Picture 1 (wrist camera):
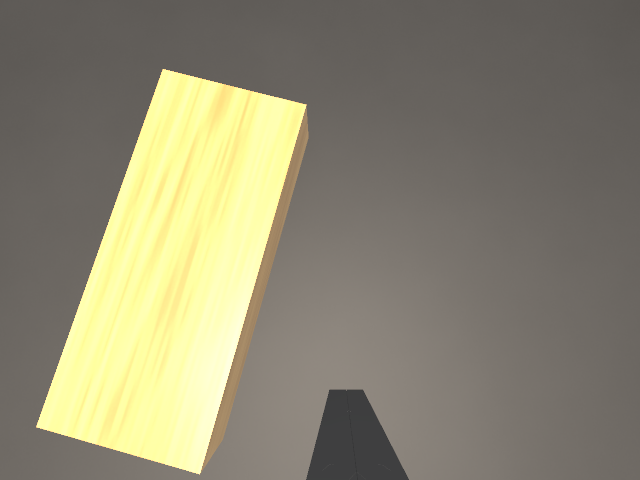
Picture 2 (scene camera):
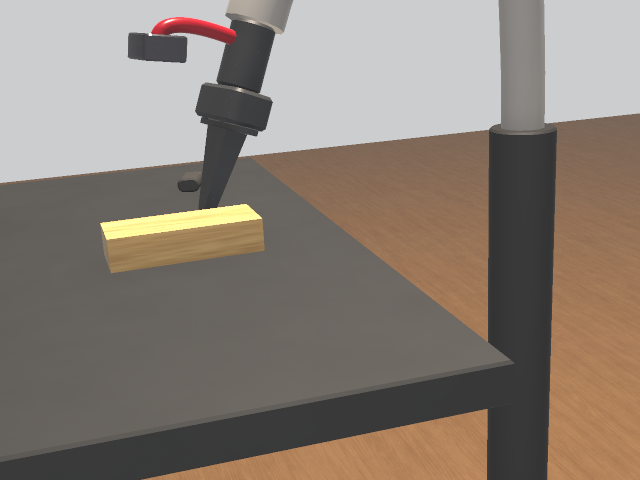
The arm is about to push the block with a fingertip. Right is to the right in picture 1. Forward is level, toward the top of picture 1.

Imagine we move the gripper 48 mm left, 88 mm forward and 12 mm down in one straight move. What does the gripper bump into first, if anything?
The block

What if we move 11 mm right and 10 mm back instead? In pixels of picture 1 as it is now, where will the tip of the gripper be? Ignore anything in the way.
[376, 429]
